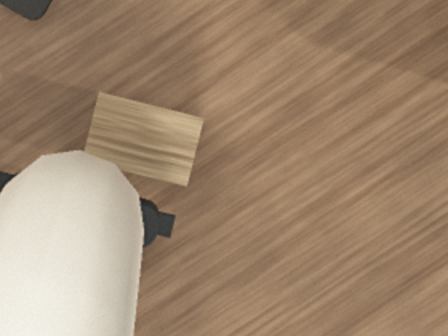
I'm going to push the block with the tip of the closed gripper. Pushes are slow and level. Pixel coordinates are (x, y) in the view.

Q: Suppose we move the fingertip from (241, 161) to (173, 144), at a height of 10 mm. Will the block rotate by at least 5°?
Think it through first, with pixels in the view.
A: In the view, it goes mostly left.
The center of mass is at (143, 138).
The push's line passes through the center of mass.
Pushing left, through the center of mass, slides it with almost no turn.
Answer: No
